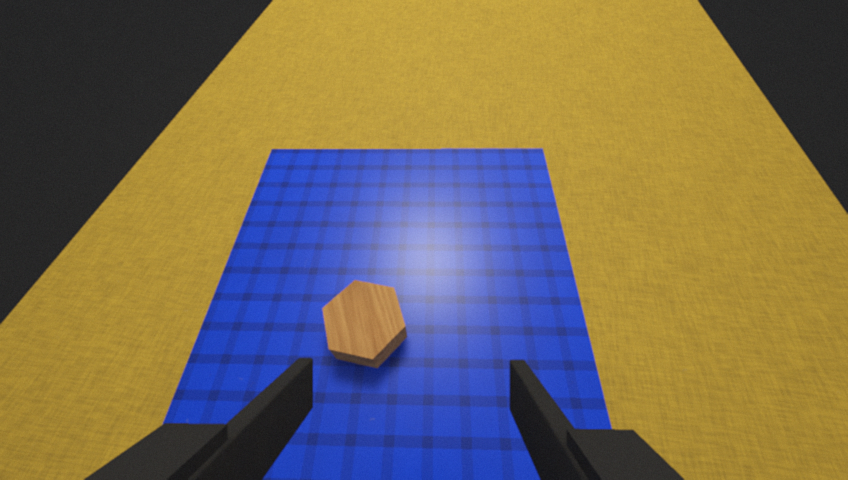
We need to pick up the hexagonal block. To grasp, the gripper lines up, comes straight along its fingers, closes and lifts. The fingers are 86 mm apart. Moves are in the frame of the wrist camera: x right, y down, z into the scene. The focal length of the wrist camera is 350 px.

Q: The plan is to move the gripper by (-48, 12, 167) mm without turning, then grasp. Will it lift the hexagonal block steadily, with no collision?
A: Yes

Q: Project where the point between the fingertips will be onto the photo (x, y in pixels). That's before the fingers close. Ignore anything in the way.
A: (365, 322)
